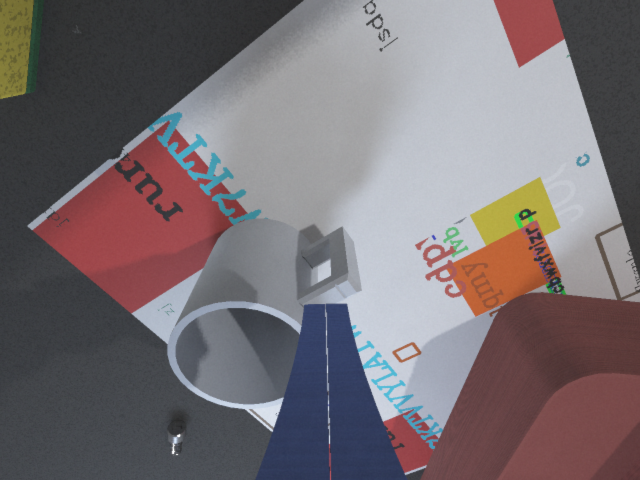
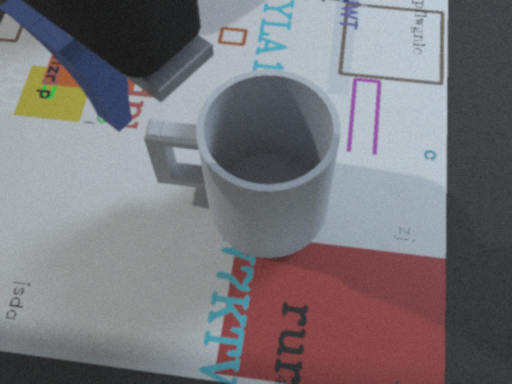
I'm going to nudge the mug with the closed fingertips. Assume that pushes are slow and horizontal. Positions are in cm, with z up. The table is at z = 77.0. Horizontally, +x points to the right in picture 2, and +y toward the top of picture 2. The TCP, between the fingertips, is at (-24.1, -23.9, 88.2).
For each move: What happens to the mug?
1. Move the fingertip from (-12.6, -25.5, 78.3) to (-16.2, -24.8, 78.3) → It slides, and turns clockwise by about 10° (seen from above).
